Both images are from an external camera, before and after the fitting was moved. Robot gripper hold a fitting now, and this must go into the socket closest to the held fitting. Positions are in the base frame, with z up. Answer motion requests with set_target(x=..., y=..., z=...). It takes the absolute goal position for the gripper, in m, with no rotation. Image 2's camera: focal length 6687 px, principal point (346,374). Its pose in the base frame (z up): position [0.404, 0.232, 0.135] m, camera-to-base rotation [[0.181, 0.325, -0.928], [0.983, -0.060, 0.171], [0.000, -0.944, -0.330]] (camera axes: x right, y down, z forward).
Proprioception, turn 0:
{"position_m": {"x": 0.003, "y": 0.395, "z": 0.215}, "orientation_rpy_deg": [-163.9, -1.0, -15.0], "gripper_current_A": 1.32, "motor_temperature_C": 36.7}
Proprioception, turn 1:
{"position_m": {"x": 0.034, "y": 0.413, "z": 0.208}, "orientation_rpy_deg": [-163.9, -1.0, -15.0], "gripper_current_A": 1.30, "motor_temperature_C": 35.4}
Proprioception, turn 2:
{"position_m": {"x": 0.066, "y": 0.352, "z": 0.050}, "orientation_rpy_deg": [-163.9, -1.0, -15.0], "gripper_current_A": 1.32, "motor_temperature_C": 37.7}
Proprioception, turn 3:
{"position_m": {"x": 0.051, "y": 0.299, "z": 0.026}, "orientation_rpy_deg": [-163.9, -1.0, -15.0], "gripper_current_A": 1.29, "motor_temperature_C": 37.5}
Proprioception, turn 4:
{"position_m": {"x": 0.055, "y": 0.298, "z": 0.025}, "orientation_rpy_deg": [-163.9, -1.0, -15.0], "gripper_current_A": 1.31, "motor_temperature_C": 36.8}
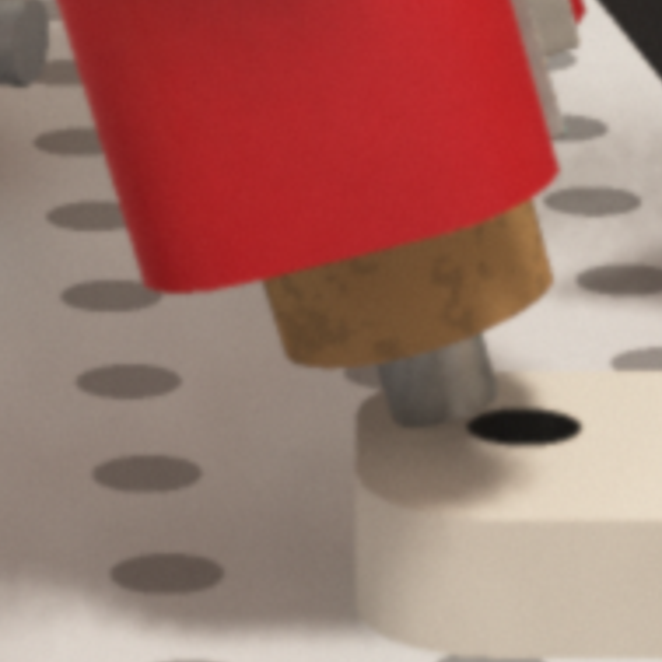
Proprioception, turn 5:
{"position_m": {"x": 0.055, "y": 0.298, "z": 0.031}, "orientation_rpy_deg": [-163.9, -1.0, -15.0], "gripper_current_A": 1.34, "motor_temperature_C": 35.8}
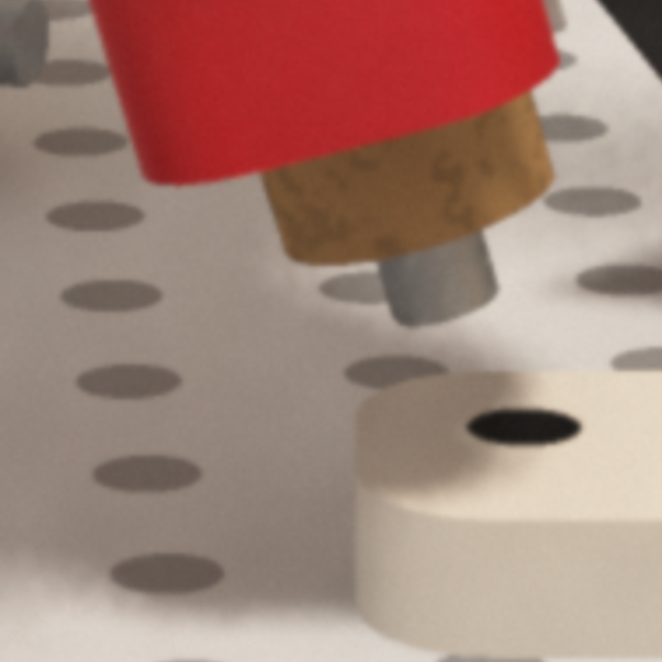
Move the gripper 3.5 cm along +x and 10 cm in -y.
set_target(x=0.090, y=0.198, z=0.031)
